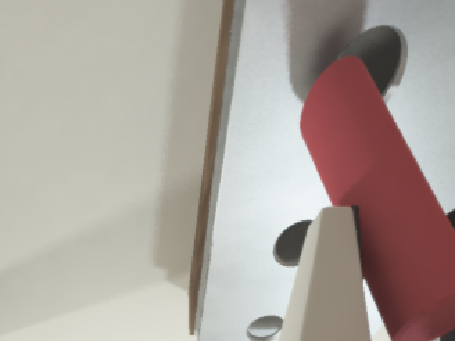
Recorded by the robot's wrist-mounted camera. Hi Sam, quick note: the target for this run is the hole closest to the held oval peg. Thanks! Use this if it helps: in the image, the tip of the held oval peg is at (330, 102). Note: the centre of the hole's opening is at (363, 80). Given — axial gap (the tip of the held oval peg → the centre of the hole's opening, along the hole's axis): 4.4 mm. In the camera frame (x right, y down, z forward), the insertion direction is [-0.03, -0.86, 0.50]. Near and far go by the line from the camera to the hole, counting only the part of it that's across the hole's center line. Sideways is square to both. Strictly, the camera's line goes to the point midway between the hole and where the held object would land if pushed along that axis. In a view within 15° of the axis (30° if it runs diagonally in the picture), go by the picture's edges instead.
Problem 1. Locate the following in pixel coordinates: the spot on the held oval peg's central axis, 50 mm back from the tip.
(435, 318)

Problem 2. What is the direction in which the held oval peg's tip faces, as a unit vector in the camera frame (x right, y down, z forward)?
[-0.25, -0.85, 0.47]

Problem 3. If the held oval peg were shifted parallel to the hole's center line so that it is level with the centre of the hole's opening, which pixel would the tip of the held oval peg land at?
(327, 87)

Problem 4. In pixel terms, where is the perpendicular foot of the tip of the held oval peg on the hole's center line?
(367, 96)

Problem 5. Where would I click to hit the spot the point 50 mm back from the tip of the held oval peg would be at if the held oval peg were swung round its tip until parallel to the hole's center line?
(374, 324)

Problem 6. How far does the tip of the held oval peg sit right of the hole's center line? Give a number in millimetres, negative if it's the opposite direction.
-7.4

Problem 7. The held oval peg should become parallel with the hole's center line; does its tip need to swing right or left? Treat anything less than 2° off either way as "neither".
right

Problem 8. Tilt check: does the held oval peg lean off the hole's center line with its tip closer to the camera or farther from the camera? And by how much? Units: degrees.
closer, 6°

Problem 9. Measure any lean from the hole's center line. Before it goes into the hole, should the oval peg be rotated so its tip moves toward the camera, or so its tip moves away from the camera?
It should be rotated so its tip moves away from the camera.

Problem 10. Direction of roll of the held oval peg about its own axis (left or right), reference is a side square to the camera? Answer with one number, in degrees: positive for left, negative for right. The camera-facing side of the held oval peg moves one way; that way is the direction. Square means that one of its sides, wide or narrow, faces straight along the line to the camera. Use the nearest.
-30
